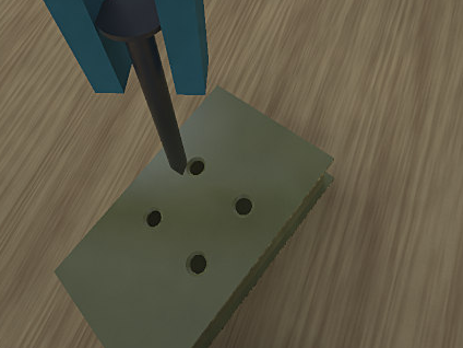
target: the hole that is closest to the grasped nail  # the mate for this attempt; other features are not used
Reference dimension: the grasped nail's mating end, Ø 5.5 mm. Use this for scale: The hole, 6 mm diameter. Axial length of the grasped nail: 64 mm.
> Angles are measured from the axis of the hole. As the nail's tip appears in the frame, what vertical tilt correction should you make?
Tip tilted up
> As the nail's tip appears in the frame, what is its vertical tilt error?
Tip tilted down
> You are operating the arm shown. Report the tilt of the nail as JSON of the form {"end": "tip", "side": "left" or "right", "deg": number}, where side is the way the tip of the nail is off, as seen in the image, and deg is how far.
{"end": "tip", "side": "left", "deg": 16}
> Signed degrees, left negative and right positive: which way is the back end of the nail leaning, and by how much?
+16°
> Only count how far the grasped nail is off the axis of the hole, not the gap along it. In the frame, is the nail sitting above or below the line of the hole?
Below
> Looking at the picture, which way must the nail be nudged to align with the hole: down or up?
Up
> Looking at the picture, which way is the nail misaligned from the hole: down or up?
Down
